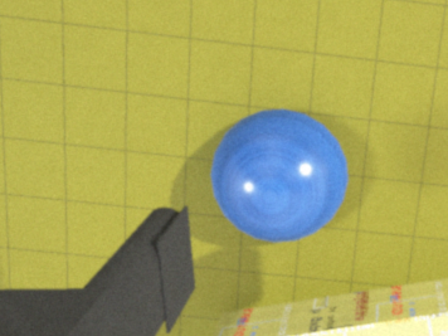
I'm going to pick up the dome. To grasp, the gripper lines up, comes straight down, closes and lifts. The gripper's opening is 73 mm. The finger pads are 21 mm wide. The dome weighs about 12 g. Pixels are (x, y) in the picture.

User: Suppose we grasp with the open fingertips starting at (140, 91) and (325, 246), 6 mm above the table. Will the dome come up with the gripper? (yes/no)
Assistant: yes
